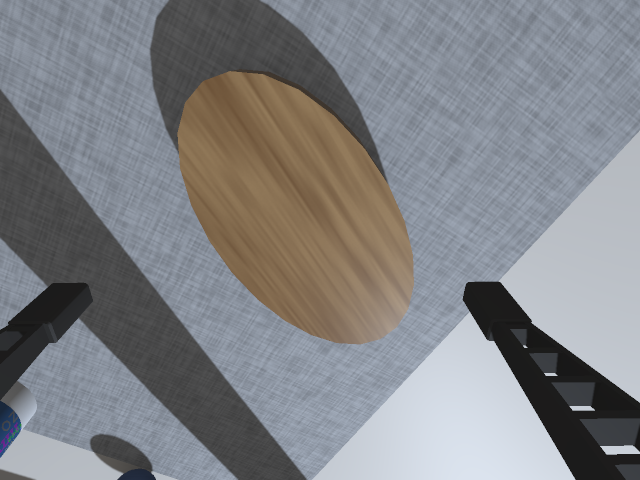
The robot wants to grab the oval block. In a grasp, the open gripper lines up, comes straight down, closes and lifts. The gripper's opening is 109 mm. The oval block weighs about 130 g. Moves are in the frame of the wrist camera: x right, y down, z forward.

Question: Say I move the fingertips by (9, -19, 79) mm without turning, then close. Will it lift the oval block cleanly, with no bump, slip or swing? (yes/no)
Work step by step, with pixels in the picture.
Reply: Open fingertips: (203, 232) and (421, 232)
Their height above the table: 8 mm
Way in: clear.
The fingers overlap it by 14 mm from their tips.
Width at the pads: 94 mm
Once gripped, the pads press on it about 20° from head-on.
Weight: about 130 g
Center of mass: (306, 221), 10 mm horizontally from the middle of where it's gripped
The pads can hold that.
Answer: yes
